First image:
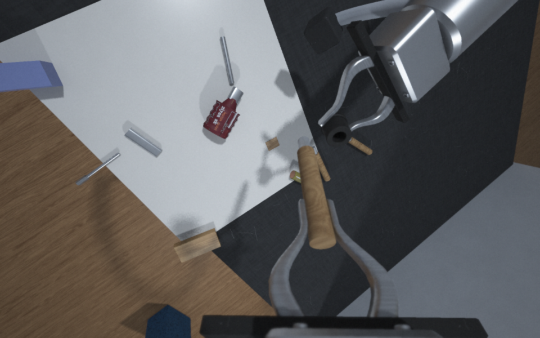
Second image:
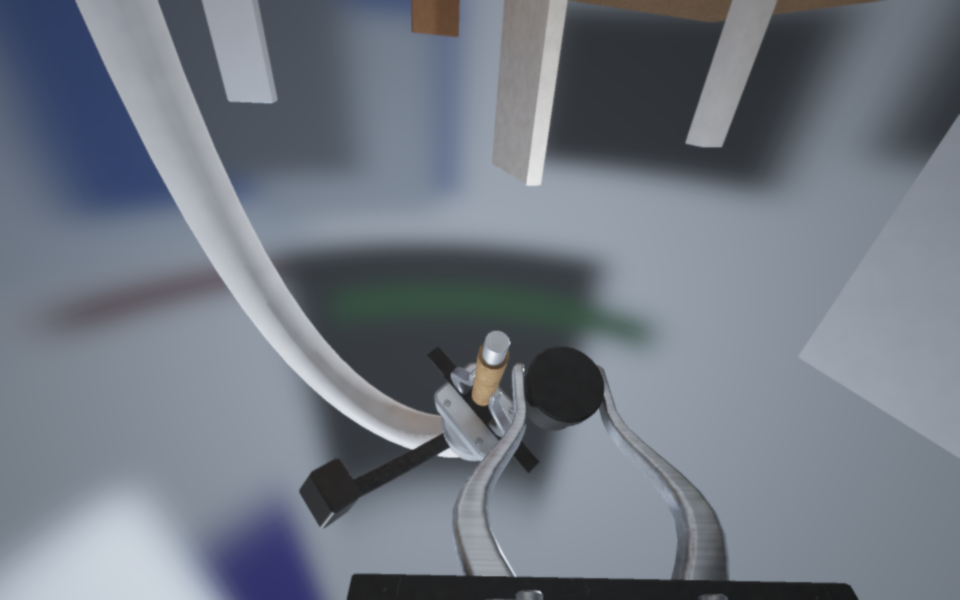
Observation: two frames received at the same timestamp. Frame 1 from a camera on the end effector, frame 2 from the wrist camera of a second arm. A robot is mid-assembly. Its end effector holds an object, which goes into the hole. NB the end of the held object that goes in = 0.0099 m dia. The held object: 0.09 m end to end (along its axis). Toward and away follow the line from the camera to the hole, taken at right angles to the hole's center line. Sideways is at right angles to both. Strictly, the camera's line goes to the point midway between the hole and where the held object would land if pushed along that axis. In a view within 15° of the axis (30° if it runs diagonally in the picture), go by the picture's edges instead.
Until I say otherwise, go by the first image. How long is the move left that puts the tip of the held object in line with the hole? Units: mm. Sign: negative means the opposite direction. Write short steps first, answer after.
Leading end at [303, 140], hole at [339, 137]
Gap along the axis ≈ 1.8 mm
Pushed straight in, it lands at [303, 139]
Its miss has a component of 34.7 px left
Scale that way ≈ 1.23 px/mm
Offset = 34.7 / 1.23 = 28.2 mm
Answer: -28.2
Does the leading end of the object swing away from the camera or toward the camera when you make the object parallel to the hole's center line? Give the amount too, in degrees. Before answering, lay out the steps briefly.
Leading end at [303, 140]
50 mm back along its center line: [311, 185]
If it were straight, that would be at [314, 185]
The difference has a component of 1.1 px toward the camera
At about 0.99 px/mm, that's 1.1 / 0.99 = 1.1 mm
Its tail end leans asin(1.1 / 50) = 1° that way, so its leading end points away from the camera
Answer: toward, 1 deg
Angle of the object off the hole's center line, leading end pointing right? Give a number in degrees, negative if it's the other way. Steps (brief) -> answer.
Leading end at [303, 140]
50 mm back along its center line: [311, 185]
If it were straight, that would be at [314, 185]
The difference has a component of 2.3 px left
At about 1.52 px/mm, that's 2.3 / 1.52 = 1.5 mm
Its tail end leans asin(1.5 / 50) = 2° that way, so its leading end points right
Answer: 2
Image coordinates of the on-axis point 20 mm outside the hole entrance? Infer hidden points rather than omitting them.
[346, 152]
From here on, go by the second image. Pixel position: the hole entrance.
[550, 400]
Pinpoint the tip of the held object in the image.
[497, 341]
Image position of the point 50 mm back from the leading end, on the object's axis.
[487, 376]
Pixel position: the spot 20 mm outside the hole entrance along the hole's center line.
[541, 412]
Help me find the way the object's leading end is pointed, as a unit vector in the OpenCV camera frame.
[0.06, -0.46, -0.88]
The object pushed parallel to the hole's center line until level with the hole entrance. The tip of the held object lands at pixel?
[497, 340]
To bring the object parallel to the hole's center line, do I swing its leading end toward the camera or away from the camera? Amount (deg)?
0 deg
